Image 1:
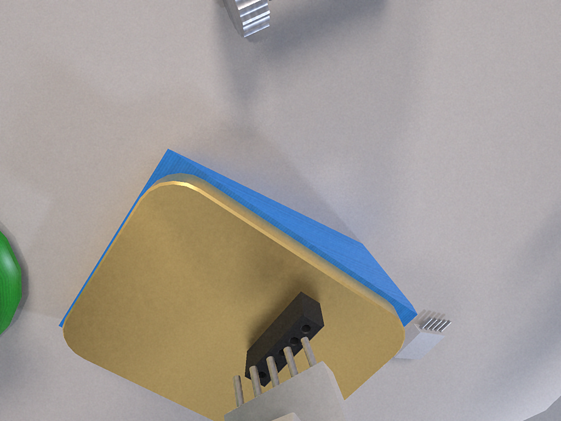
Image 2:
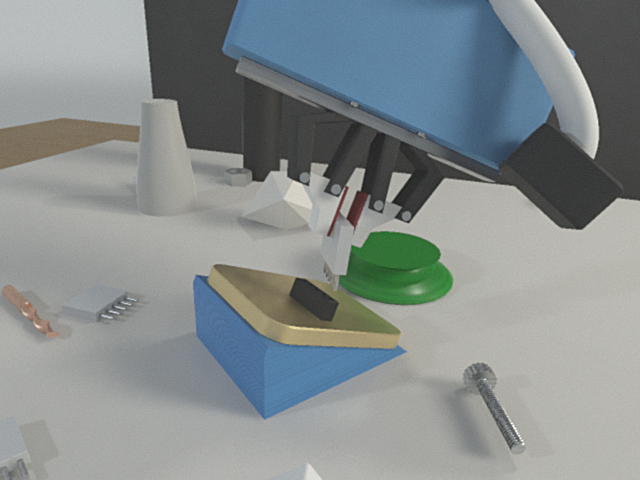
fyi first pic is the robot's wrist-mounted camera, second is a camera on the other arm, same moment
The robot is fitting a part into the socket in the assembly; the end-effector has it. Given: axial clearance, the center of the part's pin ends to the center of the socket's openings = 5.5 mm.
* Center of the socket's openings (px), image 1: (283, 353)
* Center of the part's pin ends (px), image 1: (270, 358)
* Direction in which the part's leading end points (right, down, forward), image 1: [-0.23, -0.52, 0.82]
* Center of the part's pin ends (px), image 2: (329, 280)
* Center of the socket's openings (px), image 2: (317, 289)
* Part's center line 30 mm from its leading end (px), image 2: (339, 222)
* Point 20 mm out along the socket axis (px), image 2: (332, 251)
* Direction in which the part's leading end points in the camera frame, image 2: [-0.14, 0.94, 0.32]
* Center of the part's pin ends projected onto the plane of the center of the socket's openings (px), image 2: (325, 291)
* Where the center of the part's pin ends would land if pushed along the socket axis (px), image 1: (270, 342)
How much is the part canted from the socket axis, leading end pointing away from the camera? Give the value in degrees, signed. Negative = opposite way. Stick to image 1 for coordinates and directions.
-10
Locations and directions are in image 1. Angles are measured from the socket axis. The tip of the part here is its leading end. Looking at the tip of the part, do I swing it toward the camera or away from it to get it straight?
Away
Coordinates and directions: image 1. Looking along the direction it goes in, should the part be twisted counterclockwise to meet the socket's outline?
Yes.
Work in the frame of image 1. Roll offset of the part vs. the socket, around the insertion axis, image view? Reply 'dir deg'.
cw 24
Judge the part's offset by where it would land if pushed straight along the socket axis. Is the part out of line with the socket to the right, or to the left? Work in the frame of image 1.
left
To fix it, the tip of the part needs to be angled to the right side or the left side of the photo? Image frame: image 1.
It needs to be angled to the right side.
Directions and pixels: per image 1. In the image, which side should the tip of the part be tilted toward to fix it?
Right
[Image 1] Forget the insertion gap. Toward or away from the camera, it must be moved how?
Away from the camera
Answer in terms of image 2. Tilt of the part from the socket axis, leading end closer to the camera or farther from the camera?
Farther
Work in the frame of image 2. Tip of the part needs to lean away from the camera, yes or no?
No
